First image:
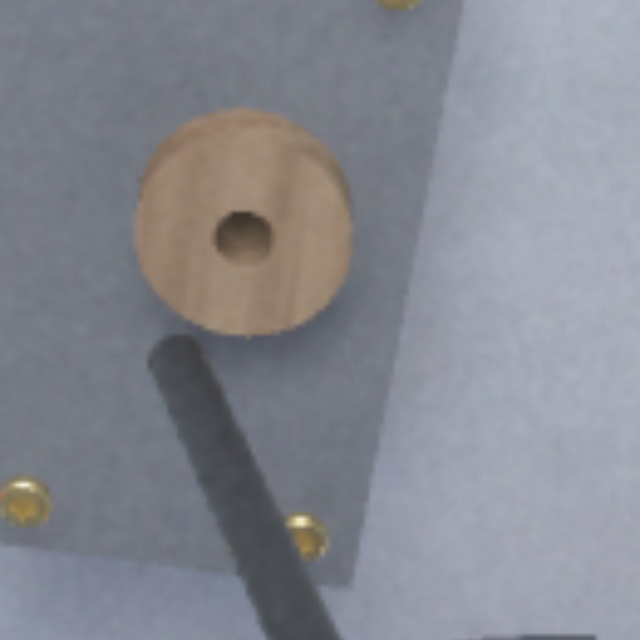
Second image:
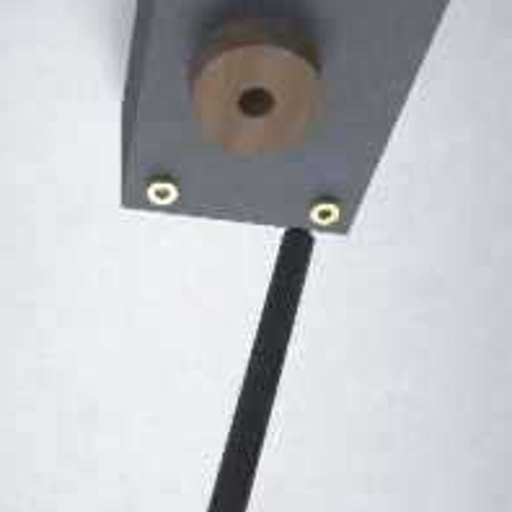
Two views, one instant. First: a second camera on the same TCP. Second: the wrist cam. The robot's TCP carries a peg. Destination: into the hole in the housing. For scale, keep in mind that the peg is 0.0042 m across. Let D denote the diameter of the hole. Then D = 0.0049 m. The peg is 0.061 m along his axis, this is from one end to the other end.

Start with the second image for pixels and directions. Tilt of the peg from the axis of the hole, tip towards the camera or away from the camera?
away
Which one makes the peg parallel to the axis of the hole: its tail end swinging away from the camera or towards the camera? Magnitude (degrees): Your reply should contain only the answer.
3° away
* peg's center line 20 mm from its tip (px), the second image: (265, 363)
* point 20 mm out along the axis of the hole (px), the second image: (265, 219)
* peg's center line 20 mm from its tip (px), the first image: (241, 502)
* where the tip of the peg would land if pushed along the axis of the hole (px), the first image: (190, 225)
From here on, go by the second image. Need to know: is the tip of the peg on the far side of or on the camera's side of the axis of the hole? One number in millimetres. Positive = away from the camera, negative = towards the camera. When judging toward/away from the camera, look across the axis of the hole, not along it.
+1.8
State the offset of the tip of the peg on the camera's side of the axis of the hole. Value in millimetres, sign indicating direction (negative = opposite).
-1.8
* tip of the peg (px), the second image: (299, 235)
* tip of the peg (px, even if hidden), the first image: (174, 356)
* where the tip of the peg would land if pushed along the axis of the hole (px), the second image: (287, 110)
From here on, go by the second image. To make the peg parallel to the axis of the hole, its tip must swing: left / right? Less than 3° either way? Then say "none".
left
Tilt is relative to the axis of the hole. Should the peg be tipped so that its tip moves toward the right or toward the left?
Its tip should move toward the left.
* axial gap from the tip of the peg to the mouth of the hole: 21.5 mm
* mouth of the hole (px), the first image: (243, 238)
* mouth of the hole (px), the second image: (256, 103)
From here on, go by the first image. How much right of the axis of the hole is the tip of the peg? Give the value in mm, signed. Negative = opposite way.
-4.3
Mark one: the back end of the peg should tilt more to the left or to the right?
left
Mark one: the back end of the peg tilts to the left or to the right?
right
